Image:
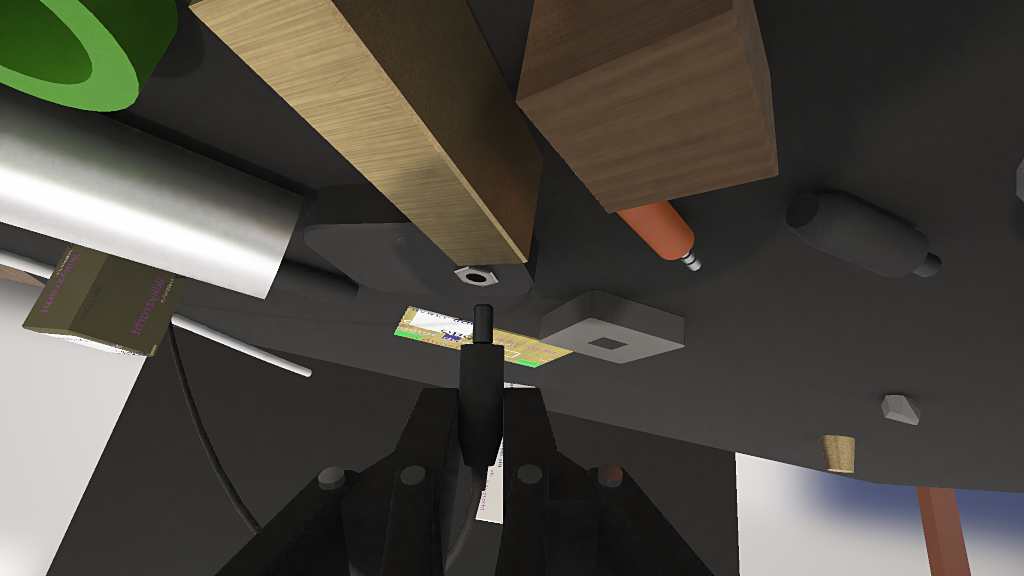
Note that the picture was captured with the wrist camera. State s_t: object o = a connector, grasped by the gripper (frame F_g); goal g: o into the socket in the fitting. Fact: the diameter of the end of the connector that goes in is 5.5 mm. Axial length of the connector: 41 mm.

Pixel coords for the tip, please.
[483, 304]
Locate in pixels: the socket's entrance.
[476, 277]
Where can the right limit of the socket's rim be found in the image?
[486, 279]
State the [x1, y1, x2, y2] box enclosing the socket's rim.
[465, 273, 486, 282]
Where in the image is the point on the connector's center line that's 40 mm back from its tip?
[479, 460]
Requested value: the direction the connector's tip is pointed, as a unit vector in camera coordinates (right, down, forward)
[0.01, -0.98, 0.21]
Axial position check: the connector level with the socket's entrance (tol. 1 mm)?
No
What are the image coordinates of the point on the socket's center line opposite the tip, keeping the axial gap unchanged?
[470, 305]
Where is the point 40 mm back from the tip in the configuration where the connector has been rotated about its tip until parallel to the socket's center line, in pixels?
[455, 460]
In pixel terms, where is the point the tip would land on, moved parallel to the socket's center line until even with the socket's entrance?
[488, 276]
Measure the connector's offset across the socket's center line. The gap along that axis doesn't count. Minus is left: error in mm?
3 mm
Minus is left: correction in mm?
-3 mm
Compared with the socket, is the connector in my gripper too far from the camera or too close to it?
It's too close to the camera.
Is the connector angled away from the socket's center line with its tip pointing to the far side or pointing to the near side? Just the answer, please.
Near side
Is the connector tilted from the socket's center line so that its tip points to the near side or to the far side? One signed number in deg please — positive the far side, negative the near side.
-9.7
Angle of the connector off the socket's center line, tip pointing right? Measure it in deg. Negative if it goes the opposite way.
-8.9
